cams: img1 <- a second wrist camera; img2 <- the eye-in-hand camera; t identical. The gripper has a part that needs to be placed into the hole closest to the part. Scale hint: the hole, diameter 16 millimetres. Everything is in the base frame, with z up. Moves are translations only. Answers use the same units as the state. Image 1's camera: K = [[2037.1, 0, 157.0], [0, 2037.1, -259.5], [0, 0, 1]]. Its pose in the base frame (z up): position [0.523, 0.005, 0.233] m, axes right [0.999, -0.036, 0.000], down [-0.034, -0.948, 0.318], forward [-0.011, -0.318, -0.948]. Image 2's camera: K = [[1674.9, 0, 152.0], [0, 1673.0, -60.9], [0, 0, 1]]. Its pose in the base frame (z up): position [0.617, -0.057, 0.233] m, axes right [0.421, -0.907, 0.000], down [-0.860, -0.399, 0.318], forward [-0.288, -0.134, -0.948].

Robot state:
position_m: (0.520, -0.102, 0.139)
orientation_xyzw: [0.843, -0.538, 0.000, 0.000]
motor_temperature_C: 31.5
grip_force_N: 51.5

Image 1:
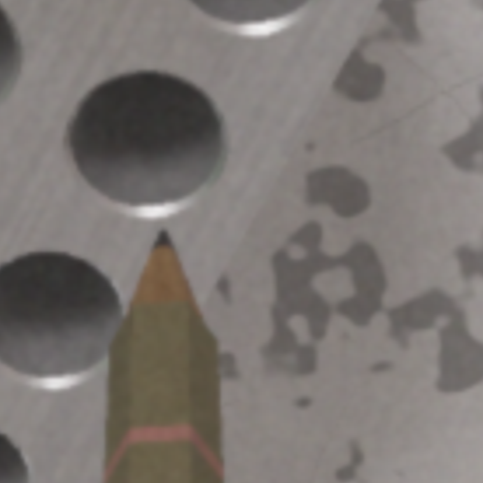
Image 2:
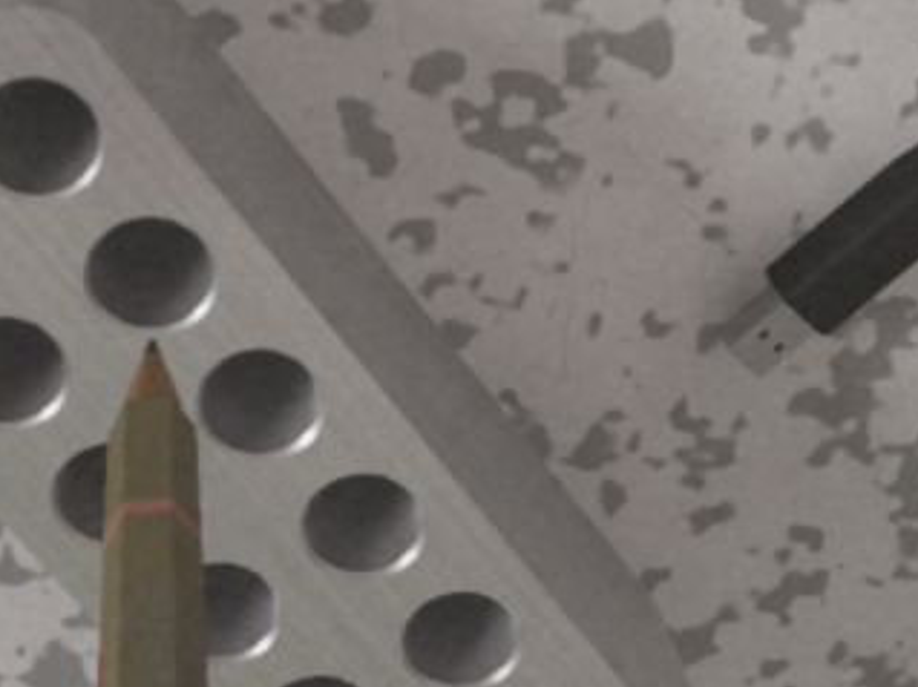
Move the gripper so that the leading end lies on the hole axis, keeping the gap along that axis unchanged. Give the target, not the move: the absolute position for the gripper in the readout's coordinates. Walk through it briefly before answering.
Now at (0.520, -0.102, 0.139)
Move by (-0.002, -0.001, 0.000)
x: 0.520 - 0.002 = 0.518
y: -0.102 - 0.001 = -0.103
z: 0.139 + 0.000 = 0.139
So: (0.518, -0.103, 0.139)
